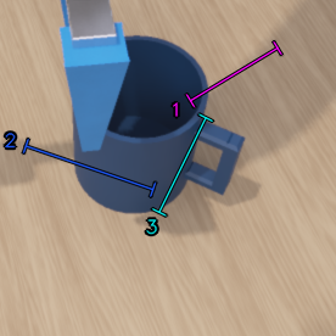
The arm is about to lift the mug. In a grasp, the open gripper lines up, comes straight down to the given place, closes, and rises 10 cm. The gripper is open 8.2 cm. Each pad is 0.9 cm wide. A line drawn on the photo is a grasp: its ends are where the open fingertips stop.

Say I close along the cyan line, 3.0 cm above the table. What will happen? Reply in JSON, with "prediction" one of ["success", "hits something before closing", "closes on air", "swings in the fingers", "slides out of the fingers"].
{"prediction": "success"}
